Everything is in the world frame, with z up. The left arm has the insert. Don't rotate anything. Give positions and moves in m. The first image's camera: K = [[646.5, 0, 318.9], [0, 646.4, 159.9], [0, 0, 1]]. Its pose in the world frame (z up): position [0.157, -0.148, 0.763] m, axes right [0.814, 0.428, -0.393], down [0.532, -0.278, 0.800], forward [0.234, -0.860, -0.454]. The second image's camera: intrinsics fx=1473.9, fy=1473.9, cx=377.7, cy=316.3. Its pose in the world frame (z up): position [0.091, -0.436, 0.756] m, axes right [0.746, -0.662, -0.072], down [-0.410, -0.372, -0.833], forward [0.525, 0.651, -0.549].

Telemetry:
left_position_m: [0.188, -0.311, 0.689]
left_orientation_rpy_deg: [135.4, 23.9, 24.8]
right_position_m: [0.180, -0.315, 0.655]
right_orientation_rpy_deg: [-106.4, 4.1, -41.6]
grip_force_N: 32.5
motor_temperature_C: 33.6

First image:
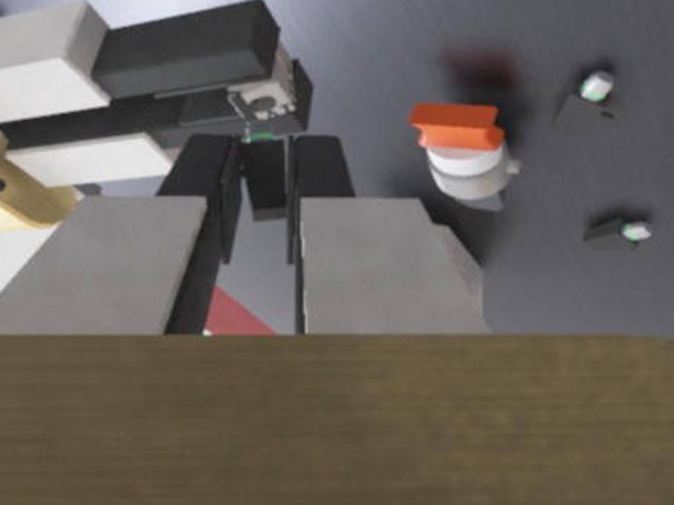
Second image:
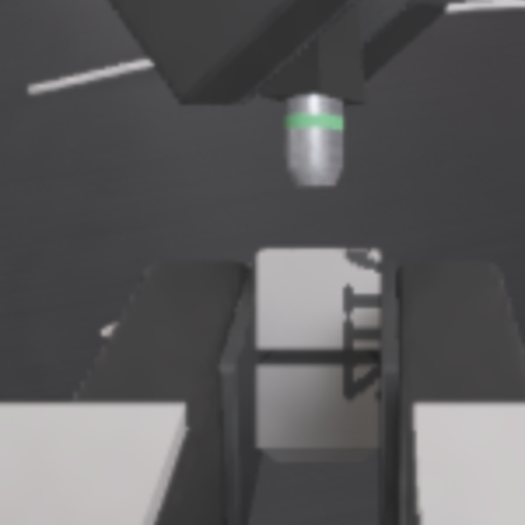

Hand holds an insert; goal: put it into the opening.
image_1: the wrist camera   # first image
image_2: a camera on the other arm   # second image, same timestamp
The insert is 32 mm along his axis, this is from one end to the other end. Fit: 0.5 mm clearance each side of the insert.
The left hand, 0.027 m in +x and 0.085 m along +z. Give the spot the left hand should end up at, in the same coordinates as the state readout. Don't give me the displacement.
[0.215, -0.311, 0.774]

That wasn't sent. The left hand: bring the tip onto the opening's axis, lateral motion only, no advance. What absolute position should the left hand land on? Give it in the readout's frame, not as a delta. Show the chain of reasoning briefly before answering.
Now at [0.188, -0.311, 0.689]
Move by [0.001, 0.000, -0.001]
x: 0.188 + 0.001 = 0.189
y: -0.311 + 0.000 = -0.311
z: 0.689 - 0.001 = 0.688
=> [0.189, -0.311, 0.688]
